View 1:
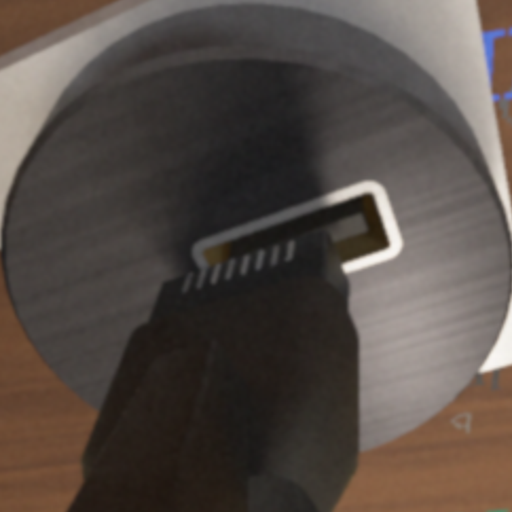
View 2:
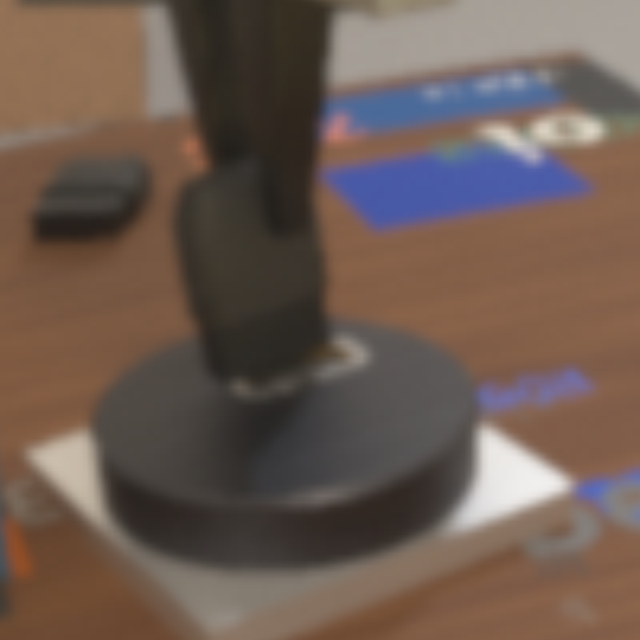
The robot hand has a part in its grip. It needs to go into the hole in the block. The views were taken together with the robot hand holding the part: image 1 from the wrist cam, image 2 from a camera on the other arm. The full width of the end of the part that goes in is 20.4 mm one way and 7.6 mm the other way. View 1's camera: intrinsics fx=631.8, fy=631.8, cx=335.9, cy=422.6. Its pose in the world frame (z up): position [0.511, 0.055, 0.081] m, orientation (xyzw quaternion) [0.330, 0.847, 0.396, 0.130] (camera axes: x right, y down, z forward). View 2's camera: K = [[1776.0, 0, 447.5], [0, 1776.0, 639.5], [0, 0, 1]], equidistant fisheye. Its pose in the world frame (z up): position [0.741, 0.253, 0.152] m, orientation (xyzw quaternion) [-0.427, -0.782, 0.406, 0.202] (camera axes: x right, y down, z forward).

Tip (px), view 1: (255, 283)
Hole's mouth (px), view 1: (296, 249)
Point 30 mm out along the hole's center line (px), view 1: (296, 457)
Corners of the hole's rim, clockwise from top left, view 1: (199, 250), (372, 188), (393, 248), (231, 301)
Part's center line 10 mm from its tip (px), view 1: (244, 339)
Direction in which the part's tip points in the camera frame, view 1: [0.03, -0.72, 0.69]
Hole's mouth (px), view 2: (297, 367)
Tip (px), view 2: (269, 359)
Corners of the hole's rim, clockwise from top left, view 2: (231, 377), (338, 341), (363, 357), (254, 394)
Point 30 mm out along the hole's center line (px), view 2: (283, 198)
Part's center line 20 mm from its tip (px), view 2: (249, 246)
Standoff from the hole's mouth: 3.3 mm
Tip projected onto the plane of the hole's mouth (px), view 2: (271, 377)
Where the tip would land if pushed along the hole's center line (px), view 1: (256, 266)

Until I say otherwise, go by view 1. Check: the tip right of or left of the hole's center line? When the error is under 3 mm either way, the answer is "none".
Left

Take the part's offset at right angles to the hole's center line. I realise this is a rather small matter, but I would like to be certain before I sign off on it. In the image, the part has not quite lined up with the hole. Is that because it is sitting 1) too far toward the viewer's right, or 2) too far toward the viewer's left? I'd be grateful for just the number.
2

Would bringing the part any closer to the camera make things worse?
No

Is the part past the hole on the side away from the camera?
Yes

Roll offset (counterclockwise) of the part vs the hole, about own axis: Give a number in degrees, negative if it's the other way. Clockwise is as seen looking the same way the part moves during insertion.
0

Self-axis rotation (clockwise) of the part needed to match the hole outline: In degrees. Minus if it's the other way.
0

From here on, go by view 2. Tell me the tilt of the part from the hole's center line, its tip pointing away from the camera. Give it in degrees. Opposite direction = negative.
-2

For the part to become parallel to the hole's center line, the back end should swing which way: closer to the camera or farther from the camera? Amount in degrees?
2 degrees closer
